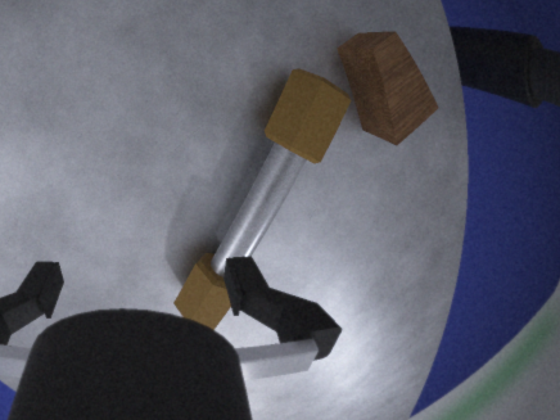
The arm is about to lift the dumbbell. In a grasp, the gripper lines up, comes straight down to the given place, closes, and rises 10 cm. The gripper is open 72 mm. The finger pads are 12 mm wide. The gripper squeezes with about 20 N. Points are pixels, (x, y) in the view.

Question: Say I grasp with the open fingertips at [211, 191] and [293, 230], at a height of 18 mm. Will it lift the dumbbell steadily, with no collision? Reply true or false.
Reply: true
